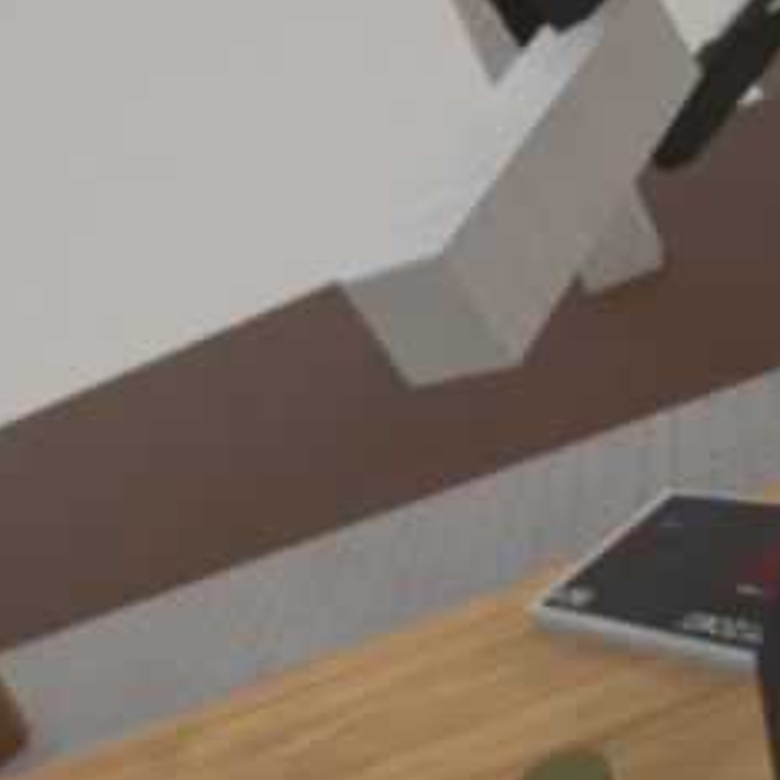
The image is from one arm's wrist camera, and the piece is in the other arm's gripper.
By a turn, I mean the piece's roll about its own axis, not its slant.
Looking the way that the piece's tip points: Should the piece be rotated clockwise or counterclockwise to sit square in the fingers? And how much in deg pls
7.6° clockwise
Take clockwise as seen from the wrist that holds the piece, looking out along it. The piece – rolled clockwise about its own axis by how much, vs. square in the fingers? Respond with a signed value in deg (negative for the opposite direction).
-7.6
